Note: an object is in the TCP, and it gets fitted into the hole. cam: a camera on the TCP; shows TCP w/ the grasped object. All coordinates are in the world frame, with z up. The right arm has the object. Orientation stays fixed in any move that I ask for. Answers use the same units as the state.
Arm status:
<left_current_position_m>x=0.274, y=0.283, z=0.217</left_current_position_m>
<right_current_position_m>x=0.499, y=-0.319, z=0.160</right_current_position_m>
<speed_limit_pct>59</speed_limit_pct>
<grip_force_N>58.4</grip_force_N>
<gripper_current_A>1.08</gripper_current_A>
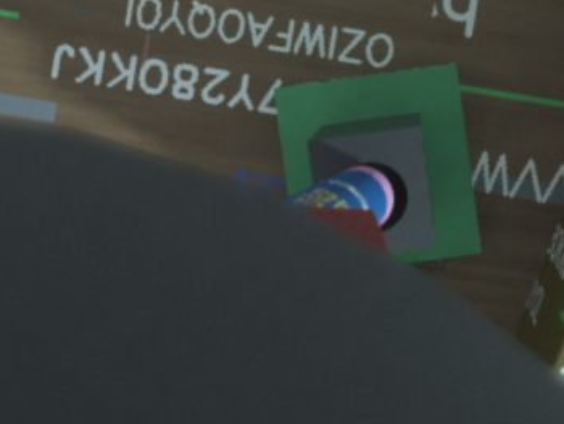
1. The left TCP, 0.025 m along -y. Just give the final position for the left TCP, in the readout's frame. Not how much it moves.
x=0.274, y=0.258, z=0.217
